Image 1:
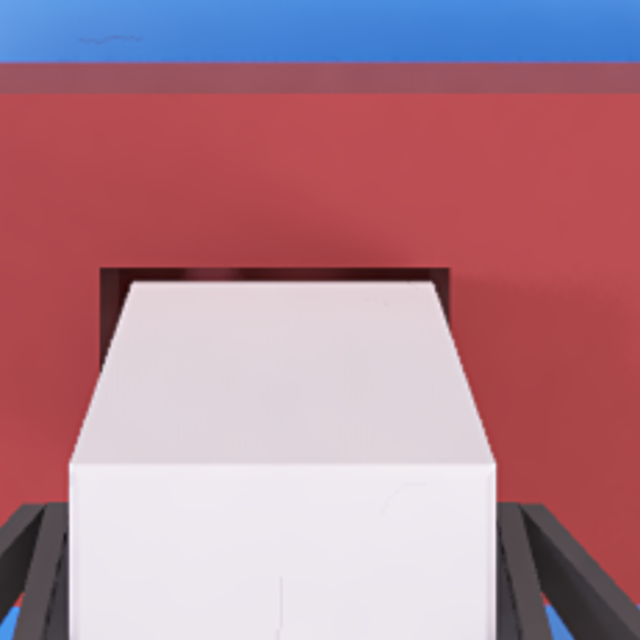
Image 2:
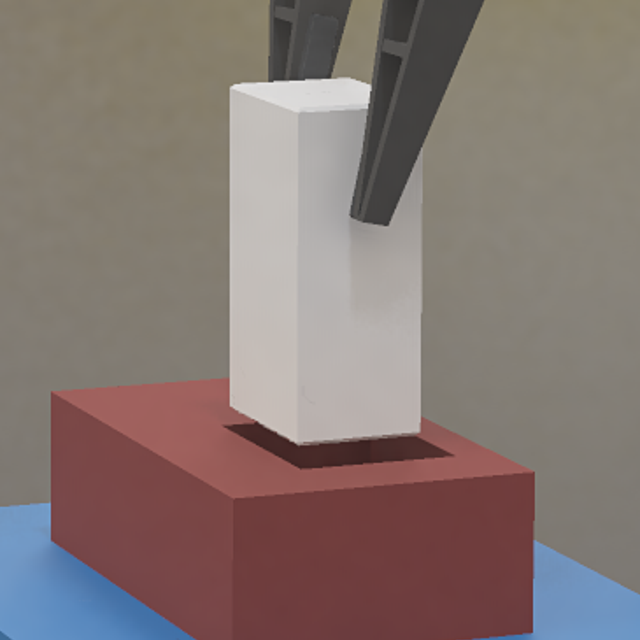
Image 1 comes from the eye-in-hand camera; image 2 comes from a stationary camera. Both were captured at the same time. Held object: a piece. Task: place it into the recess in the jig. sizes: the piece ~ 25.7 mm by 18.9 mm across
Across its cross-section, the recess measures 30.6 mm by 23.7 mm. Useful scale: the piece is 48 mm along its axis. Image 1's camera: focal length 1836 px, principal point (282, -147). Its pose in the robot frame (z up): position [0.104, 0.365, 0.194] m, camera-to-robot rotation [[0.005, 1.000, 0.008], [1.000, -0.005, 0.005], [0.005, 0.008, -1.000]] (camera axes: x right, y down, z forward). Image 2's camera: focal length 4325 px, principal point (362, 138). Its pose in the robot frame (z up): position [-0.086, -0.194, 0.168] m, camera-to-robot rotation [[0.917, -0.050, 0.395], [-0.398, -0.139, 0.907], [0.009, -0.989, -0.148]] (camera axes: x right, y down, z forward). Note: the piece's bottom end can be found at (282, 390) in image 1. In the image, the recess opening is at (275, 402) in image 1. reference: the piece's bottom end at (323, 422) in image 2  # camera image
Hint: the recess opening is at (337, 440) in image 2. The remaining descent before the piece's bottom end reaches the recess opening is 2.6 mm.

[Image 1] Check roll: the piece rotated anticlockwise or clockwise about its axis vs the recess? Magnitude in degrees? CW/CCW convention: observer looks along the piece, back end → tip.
0°
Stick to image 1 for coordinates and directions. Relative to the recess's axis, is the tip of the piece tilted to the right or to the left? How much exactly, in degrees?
0°
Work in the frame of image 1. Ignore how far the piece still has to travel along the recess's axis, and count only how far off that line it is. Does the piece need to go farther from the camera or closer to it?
Farther from the camera, by 1.8 mm.
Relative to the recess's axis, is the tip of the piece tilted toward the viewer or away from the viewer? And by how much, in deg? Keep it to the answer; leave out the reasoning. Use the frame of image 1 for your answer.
0°
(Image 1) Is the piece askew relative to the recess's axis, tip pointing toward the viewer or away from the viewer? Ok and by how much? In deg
0°
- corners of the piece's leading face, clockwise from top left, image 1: (140, 288), (424, 288), (424, 492), (140, 492)
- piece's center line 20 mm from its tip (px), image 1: (282, 468)
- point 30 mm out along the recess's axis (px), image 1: (275, 531)
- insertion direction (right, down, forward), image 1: [0.00, -0.01, 1.00]
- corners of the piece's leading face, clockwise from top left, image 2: (235, 410), (347, 400), (414, 435), (299, 445)
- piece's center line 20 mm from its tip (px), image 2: (324, 285)
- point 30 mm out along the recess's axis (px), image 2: (338, 234)
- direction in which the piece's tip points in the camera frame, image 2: [-0.01, 0.99, 0.15]
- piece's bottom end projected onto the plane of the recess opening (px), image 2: (323, 440)
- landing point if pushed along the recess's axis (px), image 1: (282, 381)
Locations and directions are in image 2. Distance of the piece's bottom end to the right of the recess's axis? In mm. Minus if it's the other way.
-1.9
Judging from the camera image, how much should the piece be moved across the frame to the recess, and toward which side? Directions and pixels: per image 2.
1.9 mm toward the right
